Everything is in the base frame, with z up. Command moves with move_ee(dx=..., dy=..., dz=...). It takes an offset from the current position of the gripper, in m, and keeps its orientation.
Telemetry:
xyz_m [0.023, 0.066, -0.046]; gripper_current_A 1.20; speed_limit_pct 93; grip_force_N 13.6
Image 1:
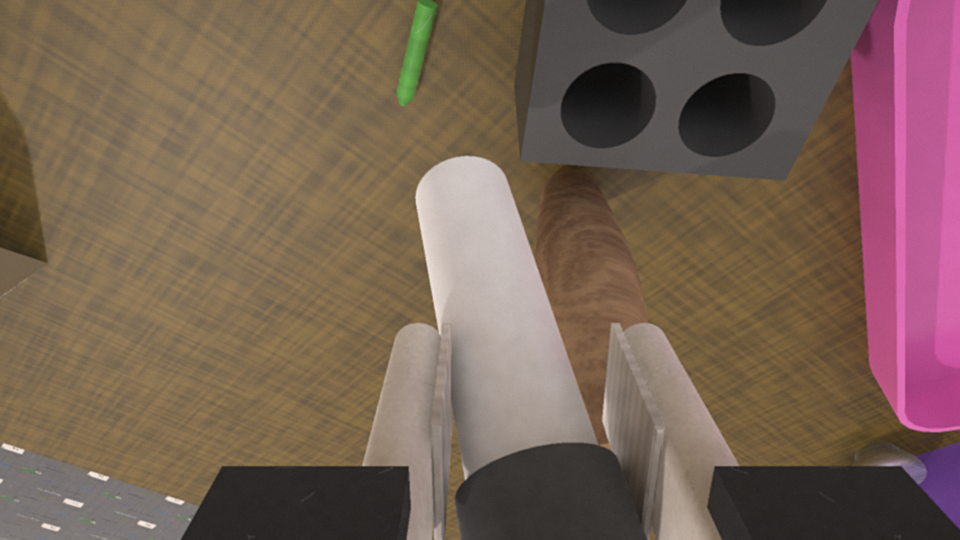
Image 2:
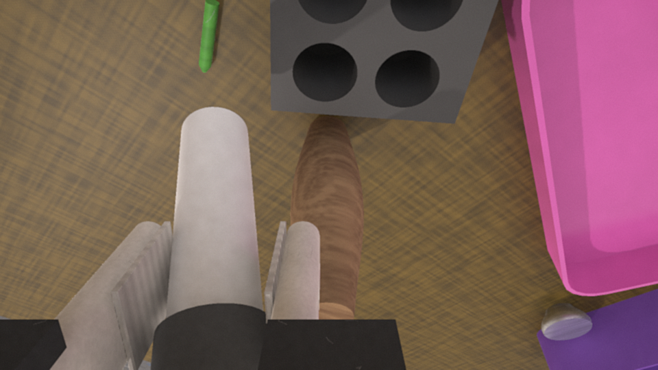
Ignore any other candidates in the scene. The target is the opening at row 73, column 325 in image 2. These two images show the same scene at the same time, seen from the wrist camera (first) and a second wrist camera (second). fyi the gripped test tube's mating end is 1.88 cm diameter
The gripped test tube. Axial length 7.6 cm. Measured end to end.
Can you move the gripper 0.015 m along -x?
move_ee(dx=-0.015, dy=0.000, dz=0.000)

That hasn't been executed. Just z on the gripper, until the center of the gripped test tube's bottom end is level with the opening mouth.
move_ee(dx=0.000, dy=0.000, dz=-0.023)
